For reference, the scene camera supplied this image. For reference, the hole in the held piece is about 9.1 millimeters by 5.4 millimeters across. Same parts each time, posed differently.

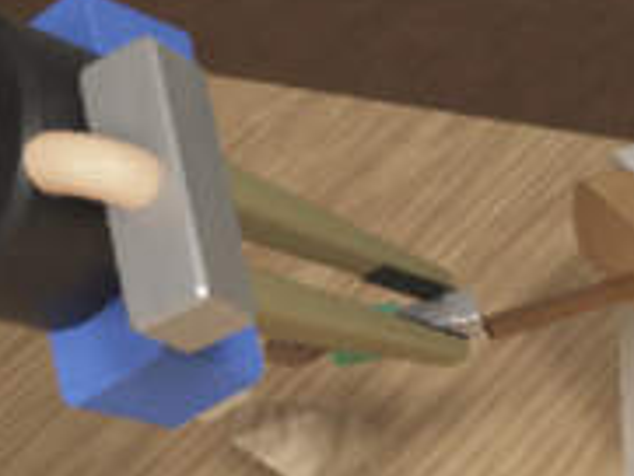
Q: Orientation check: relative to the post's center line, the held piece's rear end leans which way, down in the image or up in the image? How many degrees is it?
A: 6° up
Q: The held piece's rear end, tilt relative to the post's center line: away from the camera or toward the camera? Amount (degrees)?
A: 8° away
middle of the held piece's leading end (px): [476, 313]
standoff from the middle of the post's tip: 1.5 mm

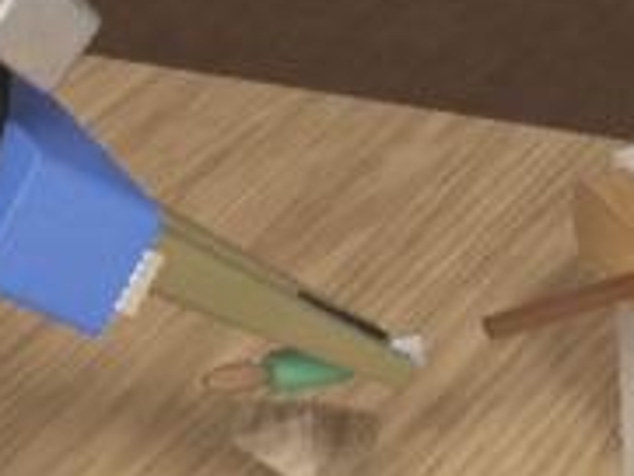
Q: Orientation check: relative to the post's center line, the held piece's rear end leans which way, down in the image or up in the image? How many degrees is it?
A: 8° up
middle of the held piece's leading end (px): [417, 350]
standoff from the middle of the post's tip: 24.8 mm

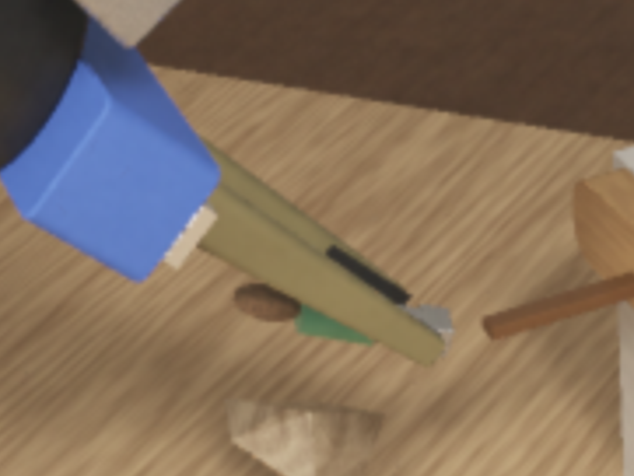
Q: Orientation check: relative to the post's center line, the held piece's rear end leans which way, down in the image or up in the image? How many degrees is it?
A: 25° up
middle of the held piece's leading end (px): [447, 333]
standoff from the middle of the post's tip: 12.4 mm

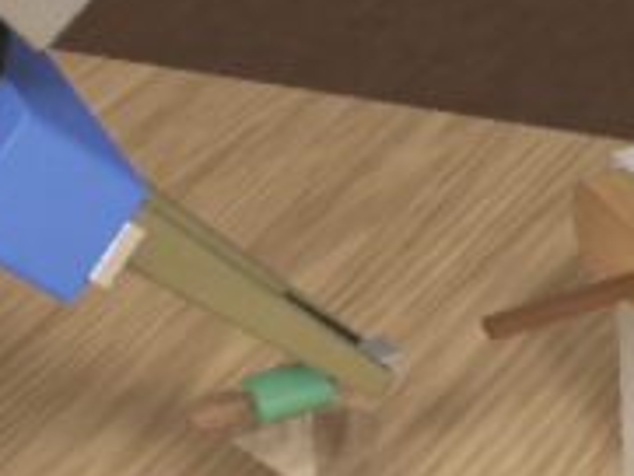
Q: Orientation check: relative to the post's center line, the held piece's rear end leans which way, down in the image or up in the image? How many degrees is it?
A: 0°
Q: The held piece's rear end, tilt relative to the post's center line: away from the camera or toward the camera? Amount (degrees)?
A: 0°
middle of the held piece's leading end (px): [394, 357]
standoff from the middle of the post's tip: 32.7 mm

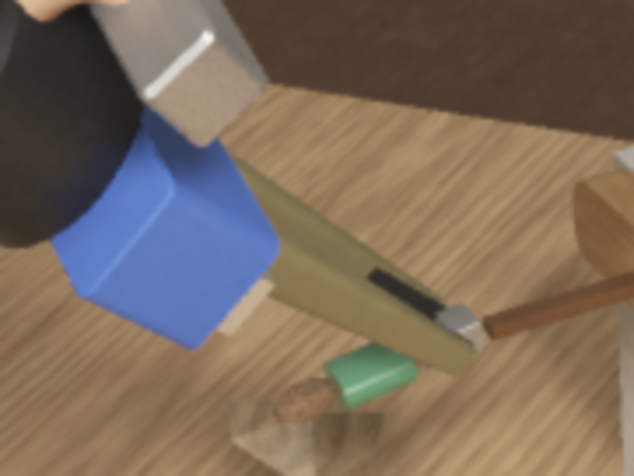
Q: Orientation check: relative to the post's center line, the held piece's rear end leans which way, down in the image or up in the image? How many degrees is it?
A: 7° down
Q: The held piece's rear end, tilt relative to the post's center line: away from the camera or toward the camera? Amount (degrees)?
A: 4° away
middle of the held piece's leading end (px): [474, 324]
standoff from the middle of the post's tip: 8.1 mm

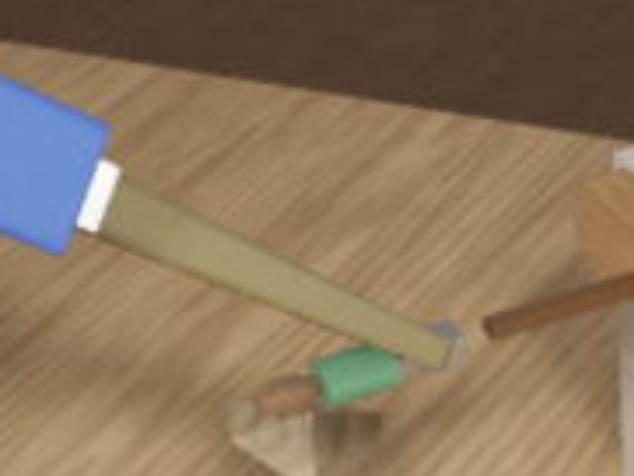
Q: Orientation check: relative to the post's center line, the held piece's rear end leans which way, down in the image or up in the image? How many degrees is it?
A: 0°
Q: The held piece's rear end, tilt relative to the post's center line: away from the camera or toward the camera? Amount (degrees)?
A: 0°
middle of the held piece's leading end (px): [460, 341]
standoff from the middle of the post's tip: 11.0 mm

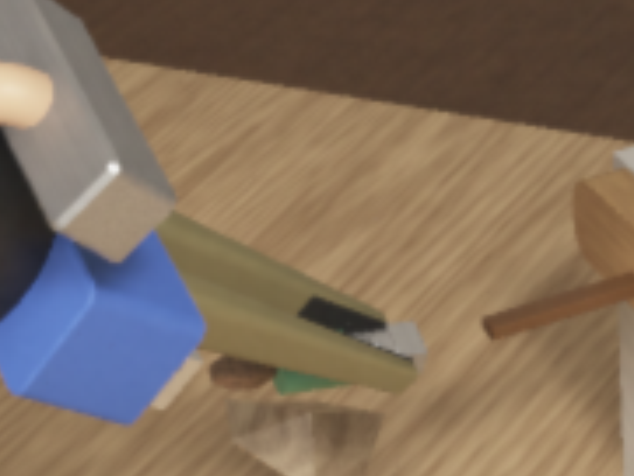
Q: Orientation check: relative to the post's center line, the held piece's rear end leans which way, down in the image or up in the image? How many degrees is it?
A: 9° up
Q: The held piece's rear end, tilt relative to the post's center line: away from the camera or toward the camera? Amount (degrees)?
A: 5° toward
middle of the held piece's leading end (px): [418, 347]
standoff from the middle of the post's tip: 22.9 mm

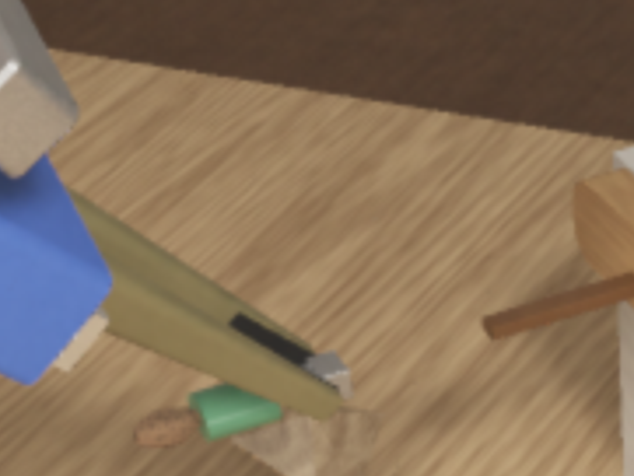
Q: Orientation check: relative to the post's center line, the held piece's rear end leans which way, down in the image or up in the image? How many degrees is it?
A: 0°
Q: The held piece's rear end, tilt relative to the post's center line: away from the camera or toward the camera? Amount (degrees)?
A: 0°
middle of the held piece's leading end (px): [343, 373]
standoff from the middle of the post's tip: 50.2 mm
